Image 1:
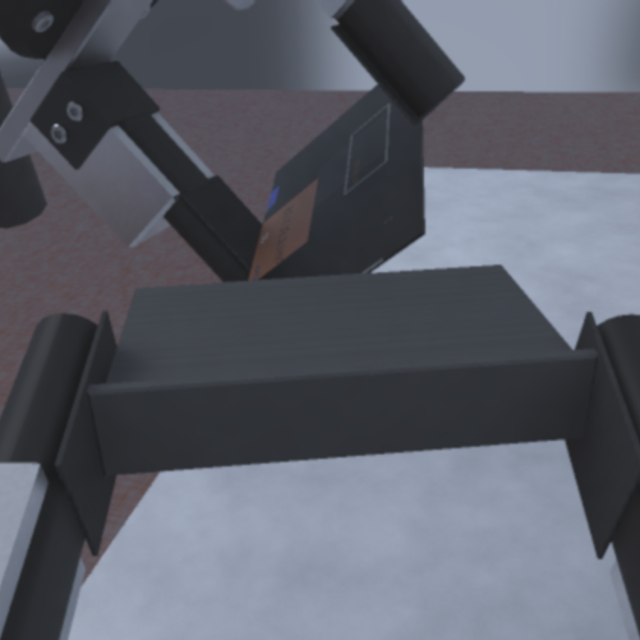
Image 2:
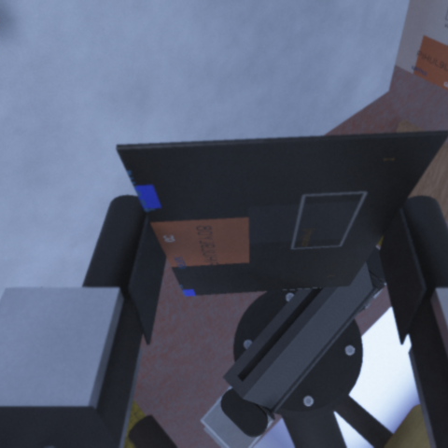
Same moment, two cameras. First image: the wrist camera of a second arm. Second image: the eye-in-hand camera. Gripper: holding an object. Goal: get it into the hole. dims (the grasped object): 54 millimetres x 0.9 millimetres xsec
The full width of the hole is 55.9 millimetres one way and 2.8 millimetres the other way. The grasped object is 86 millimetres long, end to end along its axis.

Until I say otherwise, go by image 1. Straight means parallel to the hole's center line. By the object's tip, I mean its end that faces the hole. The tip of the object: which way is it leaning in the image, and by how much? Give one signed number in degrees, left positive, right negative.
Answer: 13°
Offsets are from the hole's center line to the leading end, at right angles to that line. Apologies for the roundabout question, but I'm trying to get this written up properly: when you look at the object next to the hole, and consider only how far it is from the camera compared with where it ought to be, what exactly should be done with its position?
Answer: Move it closer to the camera
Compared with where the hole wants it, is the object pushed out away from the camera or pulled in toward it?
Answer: Pushed out
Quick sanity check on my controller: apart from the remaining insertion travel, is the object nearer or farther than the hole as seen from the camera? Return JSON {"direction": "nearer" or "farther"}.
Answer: {"direction": "farther"}
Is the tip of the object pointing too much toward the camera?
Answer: No
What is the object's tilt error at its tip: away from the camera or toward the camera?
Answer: The tip is off by 13° away from the camera.
